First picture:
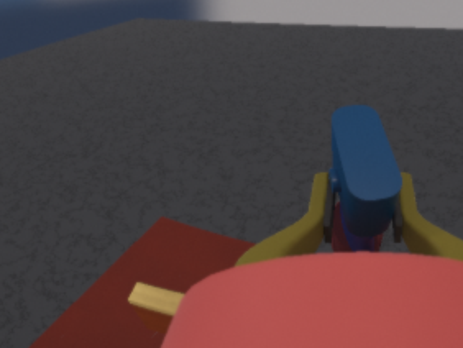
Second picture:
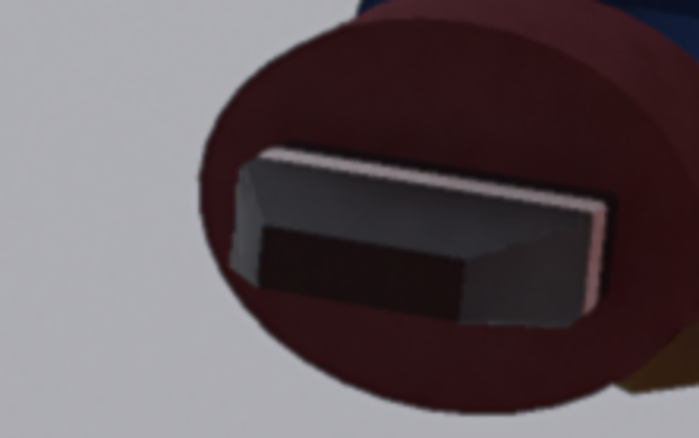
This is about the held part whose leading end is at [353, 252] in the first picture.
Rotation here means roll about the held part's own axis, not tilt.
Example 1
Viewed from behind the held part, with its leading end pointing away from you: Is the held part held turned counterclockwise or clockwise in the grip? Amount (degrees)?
Counterclockwise, 13.4 degrees
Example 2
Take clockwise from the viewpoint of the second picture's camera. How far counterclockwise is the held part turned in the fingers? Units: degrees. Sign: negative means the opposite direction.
-13.4
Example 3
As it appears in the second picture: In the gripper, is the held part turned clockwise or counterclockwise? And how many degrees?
Clockwise, 13.4 degrees
